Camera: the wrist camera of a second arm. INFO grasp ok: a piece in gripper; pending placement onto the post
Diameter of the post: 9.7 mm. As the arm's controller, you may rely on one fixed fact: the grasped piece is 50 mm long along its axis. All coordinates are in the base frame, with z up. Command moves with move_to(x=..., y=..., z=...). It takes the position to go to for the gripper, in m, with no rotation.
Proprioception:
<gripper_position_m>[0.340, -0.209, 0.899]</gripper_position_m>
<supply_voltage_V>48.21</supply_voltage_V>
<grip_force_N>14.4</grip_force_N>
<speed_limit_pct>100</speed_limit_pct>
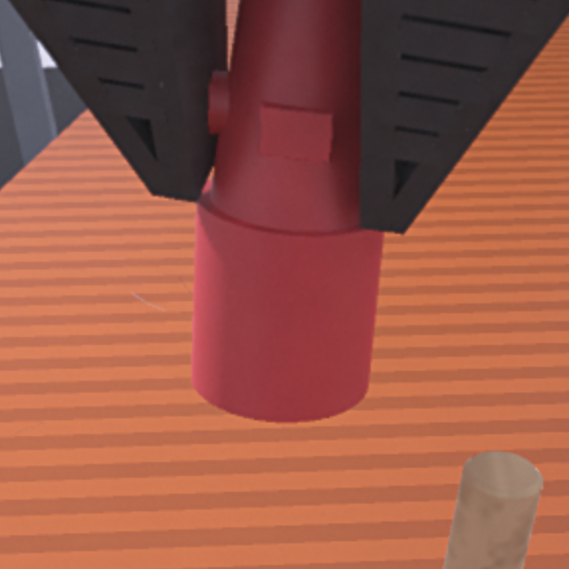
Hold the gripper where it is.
move_to(x=0.340, y=-0.209, z=0.899)
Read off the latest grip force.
14.4 N
